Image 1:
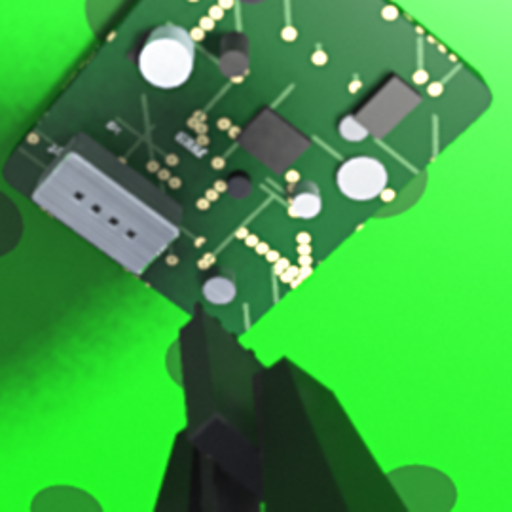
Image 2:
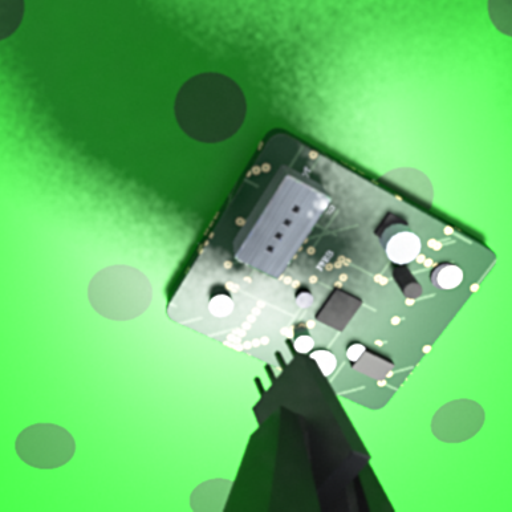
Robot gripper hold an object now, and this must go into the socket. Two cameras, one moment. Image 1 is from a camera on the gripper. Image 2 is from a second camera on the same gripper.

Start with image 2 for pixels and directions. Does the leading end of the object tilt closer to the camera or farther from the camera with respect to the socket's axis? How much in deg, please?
closer, 9°

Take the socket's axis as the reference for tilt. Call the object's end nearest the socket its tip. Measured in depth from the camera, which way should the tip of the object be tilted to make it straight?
Away from the camera

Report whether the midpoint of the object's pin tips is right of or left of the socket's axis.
left

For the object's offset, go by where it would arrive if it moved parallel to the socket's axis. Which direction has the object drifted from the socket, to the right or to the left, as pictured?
It has drifted to the left.

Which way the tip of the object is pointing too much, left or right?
It points too much to the left.

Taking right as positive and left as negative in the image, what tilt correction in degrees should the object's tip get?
9°
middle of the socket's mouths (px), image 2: (283, 229)
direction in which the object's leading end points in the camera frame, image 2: [-0.27, -0.44, 0.86]
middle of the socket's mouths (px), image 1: (104, 216)
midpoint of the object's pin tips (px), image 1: (224, 328)
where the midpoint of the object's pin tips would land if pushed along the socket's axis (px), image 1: (228, 260)
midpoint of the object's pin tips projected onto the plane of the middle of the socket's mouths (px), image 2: (262, 314)

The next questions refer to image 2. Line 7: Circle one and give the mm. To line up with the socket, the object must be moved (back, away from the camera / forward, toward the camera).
Forward, toward the camera, 18.7 mm

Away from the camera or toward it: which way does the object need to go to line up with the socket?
toward
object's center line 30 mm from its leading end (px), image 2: (332, 486)
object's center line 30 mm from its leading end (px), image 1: (250, 466)
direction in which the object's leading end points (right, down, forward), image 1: [-0.02, -0.20, 0.98]
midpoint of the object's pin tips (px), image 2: (271, 359)
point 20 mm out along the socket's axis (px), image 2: (299, 274)

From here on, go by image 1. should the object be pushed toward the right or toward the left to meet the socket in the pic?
toward the left

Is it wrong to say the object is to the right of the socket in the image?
No
